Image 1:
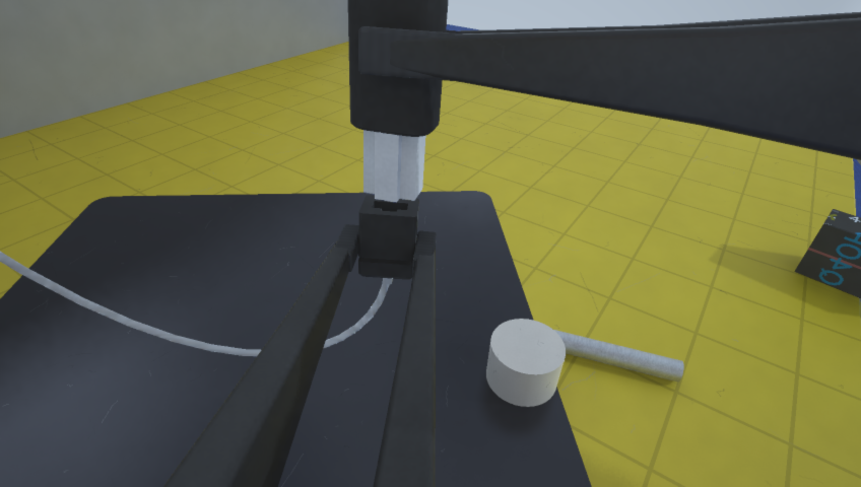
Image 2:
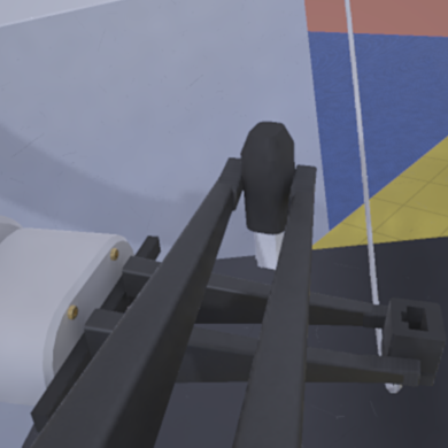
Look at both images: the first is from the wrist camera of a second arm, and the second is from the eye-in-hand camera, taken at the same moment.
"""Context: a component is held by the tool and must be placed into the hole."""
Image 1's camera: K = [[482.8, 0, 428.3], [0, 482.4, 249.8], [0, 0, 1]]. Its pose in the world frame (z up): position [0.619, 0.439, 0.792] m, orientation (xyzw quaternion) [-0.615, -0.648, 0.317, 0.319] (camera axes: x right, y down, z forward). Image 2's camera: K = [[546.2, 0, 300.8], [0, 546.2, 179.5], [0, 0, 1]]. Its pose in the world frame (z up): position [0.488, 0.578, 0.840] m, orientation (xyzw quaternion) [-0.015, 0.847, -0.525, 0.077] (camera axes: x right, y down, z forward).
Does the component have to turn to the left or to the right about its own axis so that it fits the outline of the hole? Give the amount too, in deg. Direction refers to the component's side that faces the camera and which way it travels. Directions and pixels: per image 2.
Right, 13°

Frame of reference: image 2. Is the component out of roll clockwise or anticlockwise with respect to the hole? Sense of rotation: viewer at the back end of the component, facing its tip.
Clockwise

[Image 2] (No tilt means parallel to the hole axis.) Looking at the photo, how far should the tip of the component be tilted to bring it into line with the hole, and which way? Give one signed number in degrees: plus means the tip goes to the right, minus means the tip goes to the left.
-6°

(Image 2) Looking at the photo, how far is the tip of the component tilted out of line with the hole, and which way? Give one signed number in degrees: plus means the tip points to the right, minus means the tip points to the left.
6°
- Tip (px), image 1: x=393, y=191
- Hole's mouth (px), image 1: x=390, y=205
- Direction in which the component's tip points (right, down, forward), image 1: [-0.06, 0.86, 0.51]
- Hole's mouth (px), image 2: x=417, y=318
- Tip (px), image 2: x=273, y=258
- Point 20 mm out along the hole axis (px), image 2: x=428, y=274
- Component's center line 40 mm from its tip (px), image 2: x=267, y=149
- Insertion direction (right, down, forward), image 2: [-0.08, 0.87, 0.49]
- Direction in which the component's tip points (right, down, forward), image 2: [0.02, 0.88, 0.48]
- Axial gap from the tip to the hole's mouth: 2.23 cm
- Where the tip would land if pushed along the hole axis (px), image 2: x=270, y=308
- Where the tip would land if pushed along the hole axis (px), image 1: x=390, y=279
